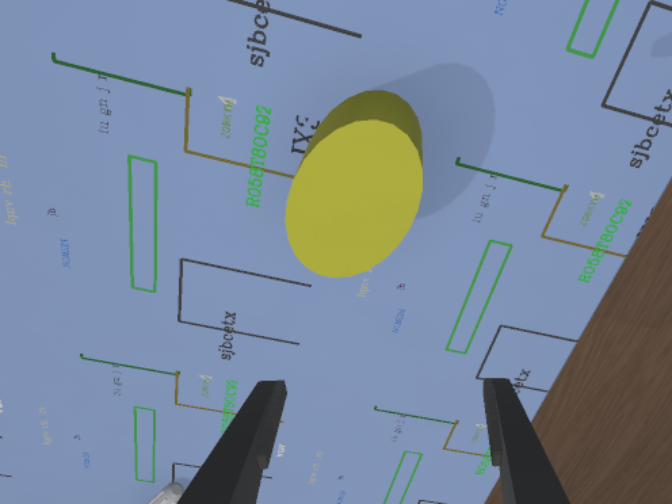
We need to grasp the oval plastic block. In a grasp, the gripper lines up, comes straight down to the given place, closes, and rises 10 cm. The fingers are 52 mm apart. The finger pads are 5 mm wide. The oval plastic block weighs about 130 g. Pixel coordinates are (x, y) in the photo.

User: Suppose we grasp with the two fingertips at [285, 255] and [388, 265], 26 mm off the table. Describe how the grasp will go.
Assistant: It slips out as the fingers close.
